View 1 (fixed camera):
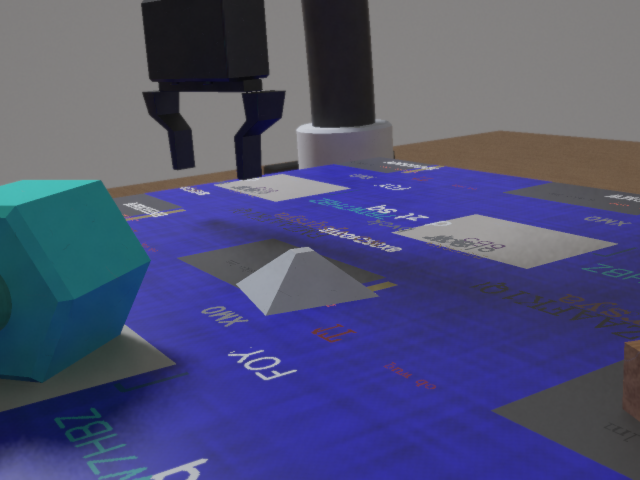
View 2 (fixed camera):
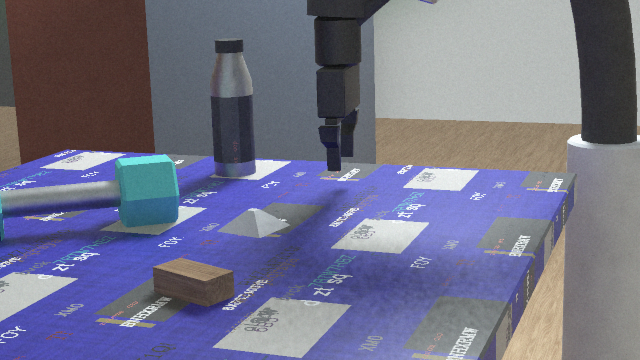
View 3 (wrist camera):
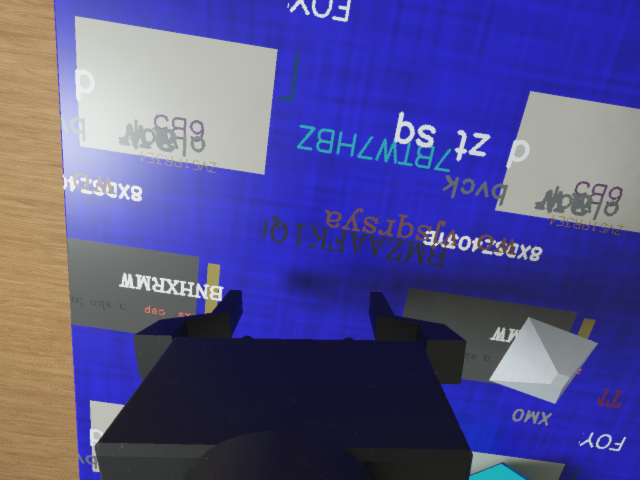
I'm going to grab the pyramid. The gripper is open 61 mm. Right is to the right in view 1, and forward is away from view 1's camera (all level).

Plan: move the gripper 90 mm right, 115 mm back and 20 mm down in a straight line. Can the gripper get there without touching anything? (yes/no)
yes
